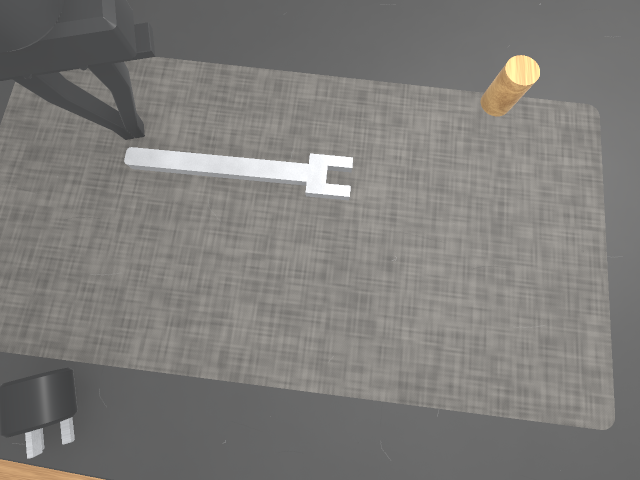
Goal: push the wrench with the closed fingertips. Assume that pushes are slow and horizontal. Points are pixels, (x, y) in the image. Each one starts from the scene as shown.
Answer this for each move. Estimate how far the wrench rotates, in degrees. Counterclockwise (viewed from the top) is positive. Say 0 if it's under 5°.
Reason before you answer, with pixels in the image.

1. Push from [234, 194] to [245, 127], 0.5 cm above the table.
Center of mass: [249, 169]
Looking along the push, its line passes 0.9 cm left of the center of mass.
Pushing on the left turns it clockwise.
Answer: -27

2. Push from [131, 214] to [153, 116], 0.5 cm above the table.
Center of mass: [249, 169]
Looking along the push, its line passes 9.3 cm left of the center of mass.
Pushing on the left turns it clockwise.
Answer: -25
